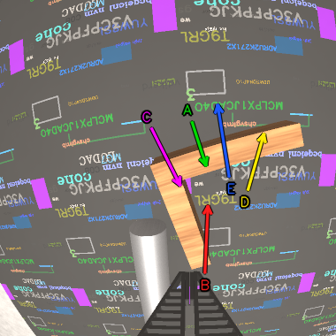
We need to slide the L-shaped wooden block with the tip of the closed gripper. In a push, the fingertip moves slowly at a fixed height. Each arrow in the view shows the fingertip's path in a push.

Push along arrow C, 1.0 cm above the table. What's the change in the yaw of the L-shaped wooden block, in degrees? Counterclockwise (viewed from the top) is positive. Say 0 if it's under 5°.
23
